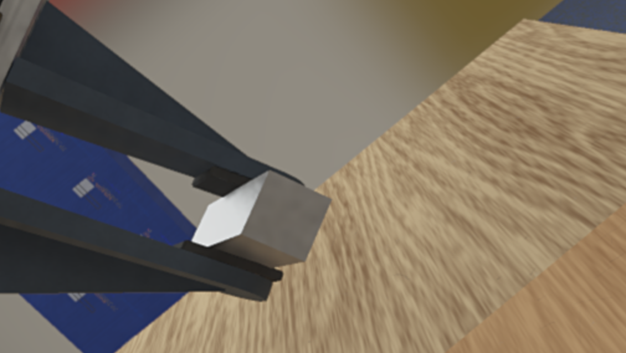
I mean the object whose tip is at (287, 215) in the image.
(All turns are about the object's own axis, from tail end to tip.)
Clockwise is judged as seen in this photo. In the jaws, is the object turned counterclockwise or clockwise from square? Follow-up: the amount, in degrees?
5° clockwise
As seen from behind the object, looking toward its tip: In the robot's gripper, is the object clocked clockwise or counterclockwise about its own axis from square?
Counterclockwise
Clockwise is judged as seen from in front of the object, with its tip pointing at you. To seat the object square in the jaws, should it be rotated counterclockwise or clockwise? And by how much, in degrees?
5° counterclockwise
